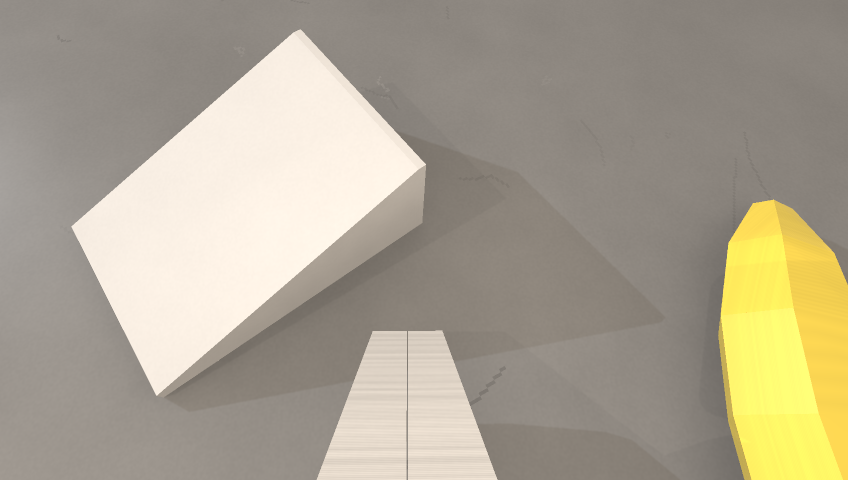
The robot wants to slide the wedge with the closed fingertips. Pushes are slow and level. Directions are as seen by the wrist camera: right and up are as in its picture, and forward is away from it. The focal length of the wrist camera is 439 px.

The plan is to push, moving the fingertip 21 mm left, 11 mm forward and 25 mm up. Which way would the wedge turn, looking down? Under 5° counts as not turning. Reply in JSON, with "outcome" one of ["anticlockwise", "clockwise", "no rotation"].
{"outcome": "no rotation"}

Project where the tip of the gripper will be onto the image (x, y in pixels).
(315, 234)

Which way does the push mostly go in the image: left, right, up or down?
up
